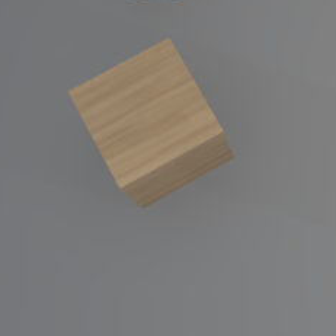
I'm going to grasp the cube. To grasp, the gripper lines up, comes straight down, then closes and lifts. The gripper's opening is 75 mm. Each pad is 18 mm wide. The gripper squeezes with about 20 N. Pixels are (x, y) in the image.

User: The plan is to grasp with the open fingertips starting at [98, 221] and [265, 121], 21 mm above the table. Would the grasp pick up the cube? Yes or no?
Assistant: Yes
